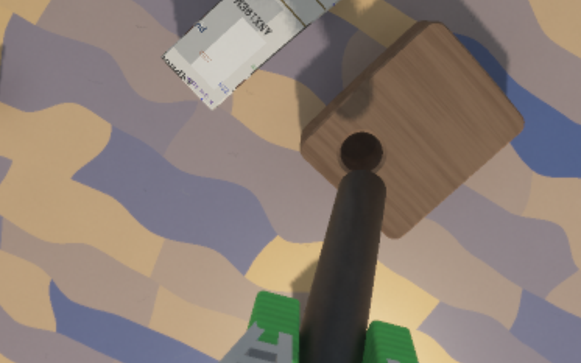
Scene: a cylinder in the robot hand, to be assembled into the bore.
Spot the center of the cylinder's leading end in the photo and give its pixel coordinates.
(362, 190)
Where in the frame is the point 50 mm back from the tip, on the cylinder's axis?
(340, 299)
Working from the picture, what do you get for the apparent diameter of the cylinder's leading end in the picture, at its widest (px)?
48 px
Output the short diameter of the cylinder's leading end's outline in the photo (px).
40 px
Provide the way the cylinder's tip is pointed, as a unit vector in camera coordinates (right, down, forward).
[0.14, -0.69, 0.71]
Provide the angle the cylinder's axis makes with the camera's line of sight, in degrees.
32°
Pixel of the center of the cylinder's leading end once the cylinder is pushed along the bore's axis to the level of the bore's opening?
(356, 167)
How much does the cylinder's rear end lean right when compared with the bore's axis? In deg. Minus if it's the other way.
-14
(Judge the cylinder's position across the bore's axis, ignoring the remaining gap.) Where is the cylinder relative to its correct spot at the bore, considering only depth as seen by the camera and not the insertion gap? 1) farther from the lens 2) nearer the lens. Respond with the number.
1
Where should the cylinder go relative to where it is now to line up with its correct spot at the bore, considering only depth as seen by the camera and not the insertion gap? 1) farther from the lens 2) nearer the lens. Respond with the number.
2
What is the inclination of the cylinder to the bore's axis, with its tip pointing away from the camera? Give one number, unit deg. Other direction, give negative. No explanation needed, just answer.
-10
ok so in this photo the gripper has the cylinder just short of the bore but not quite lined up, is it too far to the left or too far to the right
too far to the left
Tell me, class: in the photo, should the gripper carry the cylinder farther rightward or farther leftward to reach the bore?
It should carry it farther rightward.
